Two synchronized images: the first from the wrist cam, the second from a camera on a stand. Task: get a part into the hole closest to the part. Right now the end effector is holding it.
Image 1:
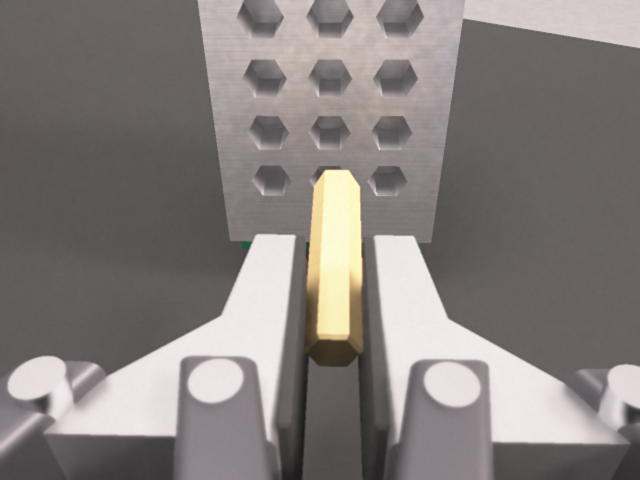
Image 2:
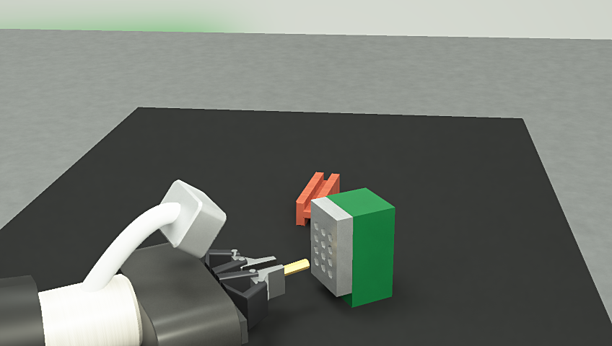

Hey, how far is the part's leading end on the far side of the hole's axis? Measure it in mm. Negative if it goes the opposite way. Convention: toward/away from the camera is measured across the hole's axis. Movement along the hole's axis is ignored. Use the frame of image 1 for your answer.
2.5
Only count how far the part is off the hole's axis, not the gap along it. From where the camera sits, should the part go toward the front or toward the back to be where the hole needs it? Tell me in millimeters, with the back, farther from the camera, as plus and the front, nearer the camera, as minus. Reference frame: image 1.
-2.5 mm
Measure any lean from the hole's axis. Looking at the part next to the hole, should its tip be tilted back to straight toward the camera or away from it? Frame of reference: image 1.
Its tip should be tilted back away from the camera.
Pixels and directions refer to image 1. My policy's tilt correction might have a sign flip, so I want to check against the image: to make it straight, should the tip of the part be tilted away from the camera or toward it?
The tip should be tilted away from the camera.
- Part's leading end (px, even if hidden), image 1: (336, 184)
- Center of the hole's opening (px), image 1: (329, 133)
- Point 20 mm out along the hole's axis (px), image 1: (327, 192)
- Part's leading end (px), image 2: (307, 263)
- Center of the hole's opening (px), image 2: (323, 255)
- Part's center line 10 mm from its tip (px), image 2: (295, 267)
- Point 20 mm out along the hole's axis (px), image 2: (299, 261)
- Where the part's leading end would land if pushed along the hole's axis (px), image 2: (324, 259)
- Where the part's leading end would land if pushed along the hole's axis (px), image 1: (336, 145)
